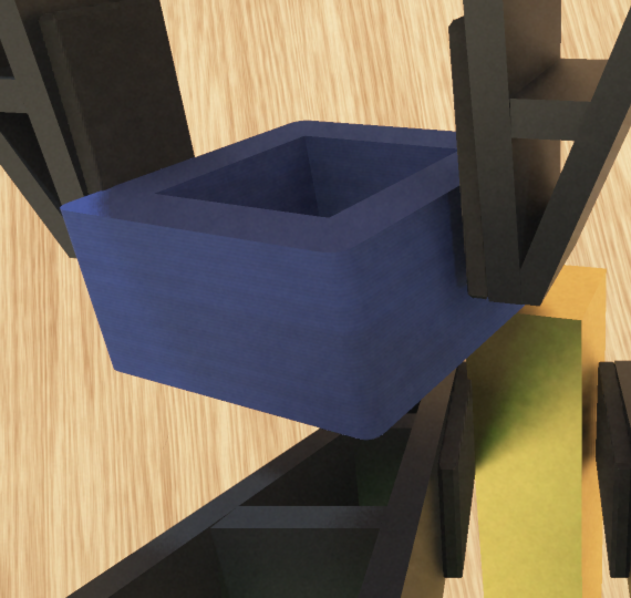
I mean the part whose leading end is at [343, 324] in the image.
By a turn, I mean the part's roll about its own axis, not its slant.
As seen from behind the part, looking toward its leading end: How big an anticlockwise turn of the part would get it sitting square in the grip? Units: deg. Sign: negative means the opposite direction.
11
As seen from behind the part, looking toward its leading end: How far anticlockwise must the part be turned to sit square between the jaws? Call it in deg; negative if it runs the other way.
11
